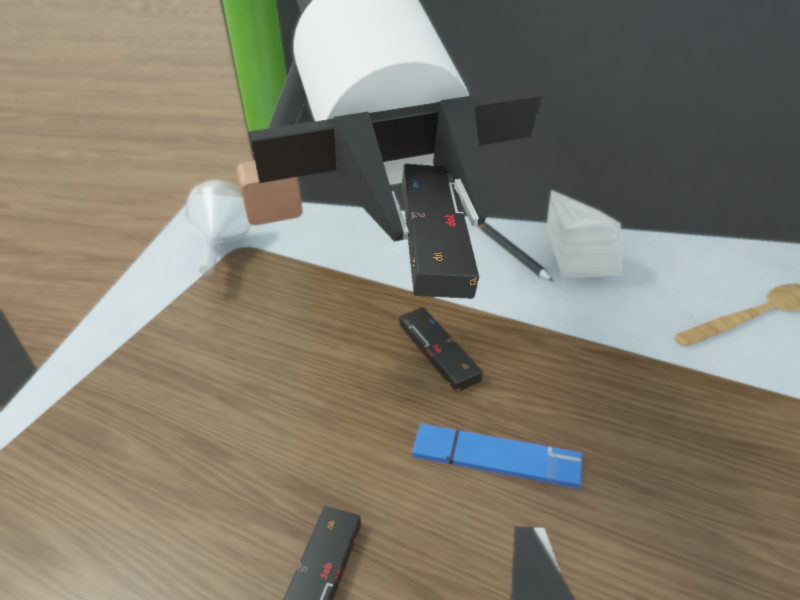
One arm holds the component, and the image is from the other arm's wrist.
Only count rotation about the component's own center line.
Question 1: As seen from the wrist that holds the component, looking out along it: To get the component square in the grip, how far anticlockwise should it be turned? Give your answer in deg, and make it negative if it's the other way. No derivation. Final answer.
-8
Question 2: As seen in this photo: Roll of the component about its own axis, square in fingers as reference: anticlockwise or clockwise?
clockwise
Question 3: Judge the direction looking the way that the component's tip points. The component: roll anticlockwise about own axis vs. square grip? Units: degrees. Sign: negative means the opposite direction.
8
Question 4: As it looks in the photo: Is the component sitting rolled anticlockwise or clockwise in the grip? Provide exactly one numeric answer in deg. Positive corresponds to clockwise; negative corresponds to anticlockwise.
8
